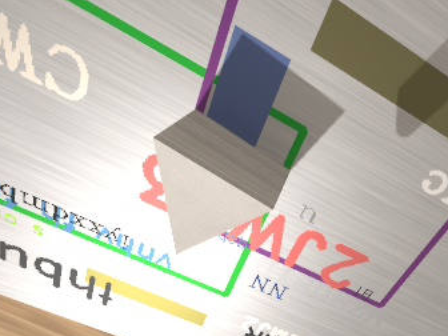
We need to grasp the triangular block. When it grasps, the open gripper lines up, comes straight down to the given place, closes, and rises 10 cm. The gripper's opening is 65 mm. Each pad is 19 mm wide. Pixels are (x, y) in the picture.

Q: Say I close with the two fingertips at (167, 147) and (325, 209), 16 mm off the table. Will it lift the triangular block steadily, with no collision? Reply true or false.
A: true
